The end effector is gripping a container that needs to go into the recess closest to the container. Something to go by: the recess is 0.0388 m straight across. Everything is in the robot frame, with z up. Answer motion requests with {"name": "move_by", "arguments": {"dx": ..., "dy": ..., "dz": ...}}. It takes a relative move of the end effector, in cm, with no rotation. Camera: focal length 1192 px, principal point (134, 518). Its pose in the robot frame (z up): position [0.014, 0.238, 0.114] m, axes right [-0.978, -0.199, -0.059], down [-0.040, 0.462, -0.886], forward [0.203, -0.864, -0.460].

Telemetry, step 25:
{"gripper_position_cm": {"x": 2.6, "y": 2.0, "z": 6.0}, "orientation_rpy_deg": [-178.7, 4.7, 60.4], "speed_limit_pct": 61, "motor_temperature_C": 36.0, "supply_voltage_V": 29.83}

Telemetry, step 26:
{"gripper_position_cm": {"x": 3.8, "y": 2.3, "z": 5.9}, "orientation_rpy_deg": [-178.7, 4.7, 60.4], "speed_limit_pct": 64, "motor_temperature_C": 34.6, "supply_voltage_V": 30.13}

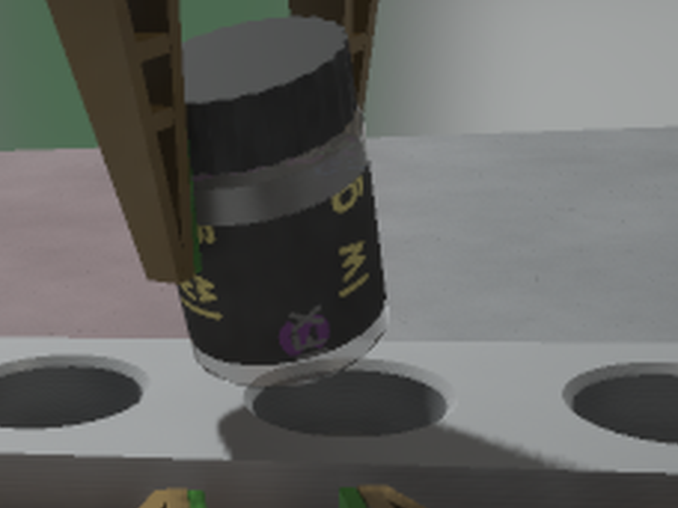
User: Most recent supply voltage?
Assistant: 30.13 V

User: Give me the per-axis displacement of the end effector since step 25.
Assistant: {"x": 1.2, "y": 0.3, "z": -0.1}

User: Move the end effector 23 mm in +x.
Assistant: {"name": "move_by", "arguments": {"dx": 2.3, "dy": 0.0, "dz": 0.0}}
